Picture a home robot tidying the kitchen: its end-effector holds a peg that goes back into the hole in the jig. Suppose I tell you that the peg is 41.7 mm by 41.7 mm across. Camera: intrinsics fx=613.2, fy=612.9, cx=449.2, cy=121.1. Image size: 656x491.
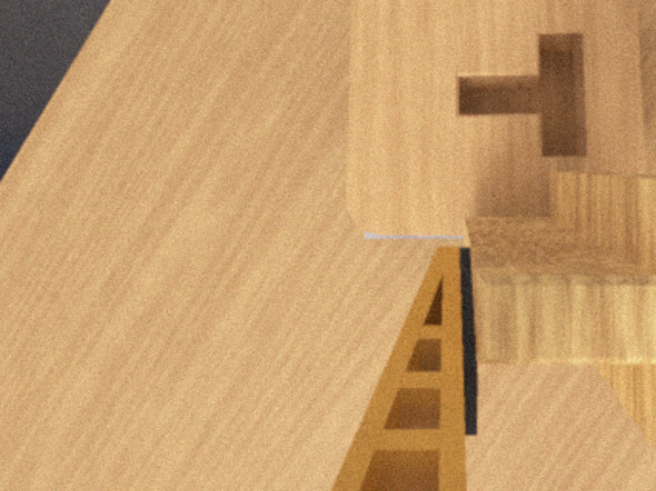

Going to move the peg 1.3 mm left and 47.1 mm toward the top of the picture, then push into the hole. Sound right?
No. Swing the peg's rear end 3.0° left and 5.7° toward the top of the picture, pivoting on its tip. Then make that move, and slide it straight in.
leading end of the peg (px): [529, 237]
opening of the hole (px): [521, 93]
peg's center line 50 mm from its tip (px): [557, 263]
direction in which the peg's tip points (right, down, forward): [0.00, 0.07, 1.00]
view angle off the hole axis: 12.8°
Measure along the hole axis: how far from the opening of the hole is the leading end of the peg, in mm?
Can't tell exactly when looking along the axis: about 0 to 19 mm. A look from the side would help.
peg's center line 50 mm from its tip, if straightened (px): [545, 241]
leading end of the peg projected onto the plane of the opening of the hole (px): [528, 237]
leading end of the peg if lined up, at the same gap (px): [522, 91]
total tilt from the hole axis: 6.5°
